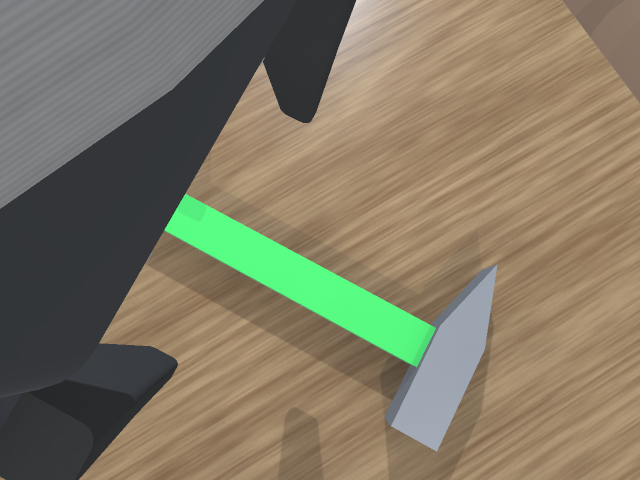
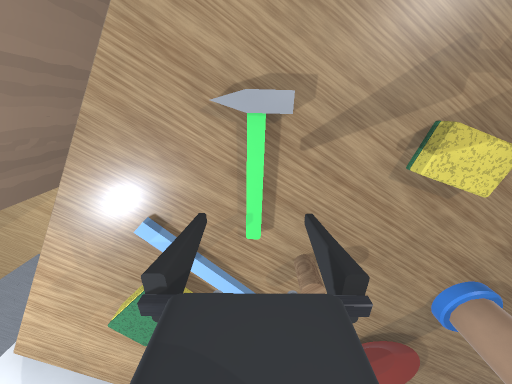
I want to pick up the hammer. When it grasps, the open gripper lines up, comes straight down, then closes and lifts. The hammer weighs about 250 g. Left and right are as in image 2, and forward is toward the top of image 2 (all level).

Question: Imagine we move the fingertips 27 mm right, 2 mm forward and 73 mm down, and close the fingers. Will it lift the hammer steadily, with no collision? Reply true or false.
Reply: false

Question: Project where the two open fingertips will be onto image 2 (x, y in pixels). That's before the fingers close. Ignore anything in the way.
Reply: [243, 185] and [314, 186]

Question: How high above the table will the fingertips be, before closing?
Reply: 8 mm

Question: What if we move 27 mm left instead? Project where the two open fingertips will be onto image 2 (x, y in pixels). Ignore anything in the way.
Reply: [175, 218] and [273, 218]

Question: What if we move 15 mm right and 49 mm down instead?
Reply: [230, 195] and [308, 195]

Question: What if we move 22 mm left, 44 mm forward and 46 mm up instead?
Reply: [143, 191] and [291, 192]

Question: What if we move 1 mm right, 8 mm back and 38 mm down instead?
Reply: [215, 207] and [296, 207]

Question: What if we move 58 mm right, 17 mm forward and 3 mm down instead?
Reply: [273, 198] and [373, 199]

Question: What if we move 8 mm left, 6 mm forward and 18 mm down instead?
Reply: [201, 202] and [292, 203]

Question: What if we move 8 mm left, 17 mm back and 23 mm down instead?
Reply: [205, 221] and [290, 222]

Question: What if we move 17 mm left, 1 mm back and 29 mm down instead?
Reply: [196, 204] and [281, 204]
